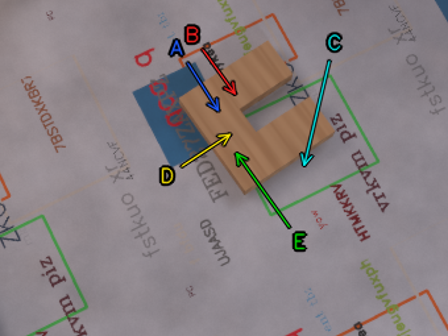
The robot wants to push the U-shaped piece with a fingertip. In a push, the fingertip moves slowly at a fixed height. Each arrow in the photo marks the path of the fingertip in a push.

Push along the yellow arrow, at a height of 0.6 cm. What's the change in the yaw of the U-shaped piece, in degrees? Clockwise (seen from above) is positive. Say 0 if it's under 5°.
0
